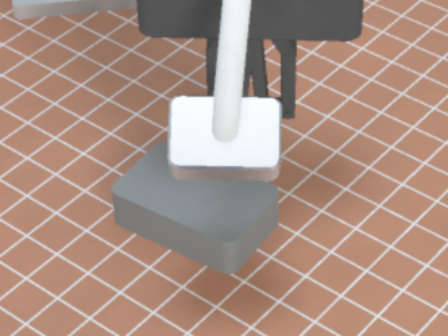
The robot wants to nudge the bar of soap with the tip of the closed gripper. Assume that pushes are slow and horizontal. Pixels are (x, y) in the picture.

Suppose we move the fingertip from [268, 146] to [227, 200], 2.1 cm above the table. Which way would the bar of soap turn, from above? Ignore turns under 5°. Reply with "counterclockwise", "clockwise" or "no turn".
clockwise

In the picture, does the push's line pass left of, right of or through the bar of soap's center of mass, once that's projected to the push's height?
Right of it

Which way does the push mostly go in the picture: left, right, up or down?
down
